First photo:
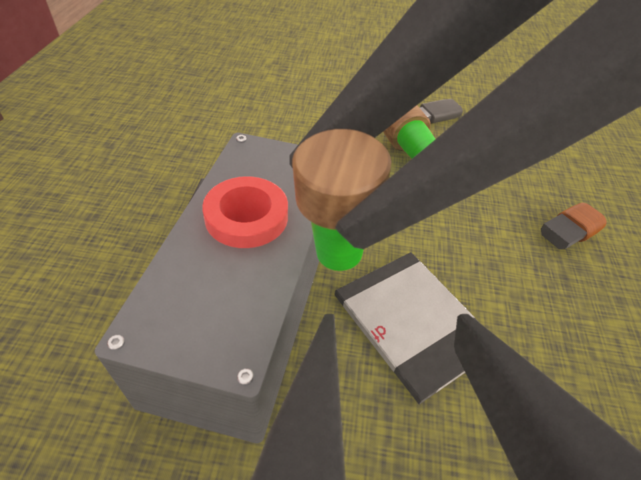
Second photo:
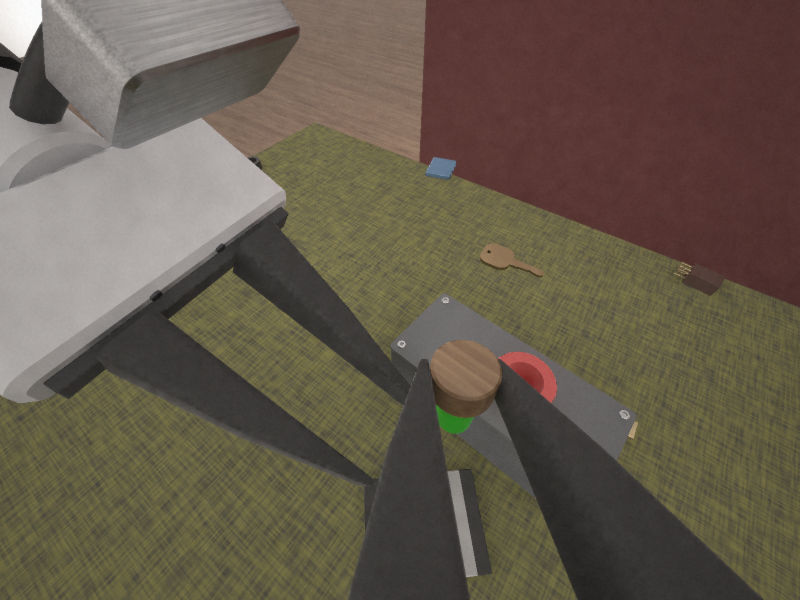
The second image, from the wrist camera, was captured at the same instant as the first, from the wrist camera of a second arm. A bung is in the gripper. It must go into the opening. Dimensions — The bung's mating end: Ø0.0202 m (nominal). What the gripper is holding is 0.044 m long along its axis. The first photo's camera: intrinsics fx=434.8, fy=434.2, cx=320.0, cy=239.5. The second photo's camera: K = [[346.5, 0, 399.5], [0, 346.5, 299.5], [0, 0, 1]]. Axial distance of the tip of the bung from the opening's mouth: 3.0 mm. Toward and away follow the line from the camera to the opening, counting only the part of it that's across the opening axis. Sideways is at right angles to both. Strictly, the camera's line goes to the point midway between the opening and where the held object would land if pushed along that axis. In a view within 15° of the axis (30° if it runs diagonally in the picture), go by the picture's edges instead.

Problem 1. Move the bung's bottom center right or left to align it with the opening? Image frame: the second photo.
right
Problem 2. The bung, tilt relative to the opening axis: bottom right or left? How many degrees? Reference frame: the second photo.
3 degrees right
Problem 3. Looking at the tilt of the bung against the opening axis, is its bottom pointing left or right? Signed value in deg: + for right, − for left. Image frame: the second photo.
+3
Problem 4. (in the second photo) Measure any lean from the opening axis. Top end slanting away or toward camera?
away
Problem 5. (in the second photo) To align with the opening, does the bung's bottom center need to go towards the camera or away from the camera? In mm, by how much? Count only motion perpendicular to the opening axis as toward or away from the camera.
39 mm away
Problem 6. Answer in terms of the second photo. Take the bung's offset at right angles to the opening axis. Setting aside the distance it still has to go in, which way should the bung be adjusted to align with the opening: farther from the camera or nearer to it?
Farther
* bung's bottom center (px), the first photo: [339, 252]
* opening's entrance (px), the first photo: [245, 203]
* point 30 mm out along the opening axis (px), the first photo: [240, 142]
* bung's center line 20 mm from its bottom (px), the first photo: [340, 215]
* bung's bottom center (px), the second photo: [453, 416]
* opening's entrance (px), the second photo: [523, 379]
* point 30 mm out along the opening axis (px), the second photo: [541, 351]
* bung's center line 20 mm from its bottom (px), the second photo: [458, 396]
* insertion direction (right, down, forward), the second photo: [0.01, 0.62, 0.79]
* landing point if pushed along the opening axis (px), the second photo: [452, 418]
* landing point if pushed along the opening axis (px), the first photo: [338, 257]
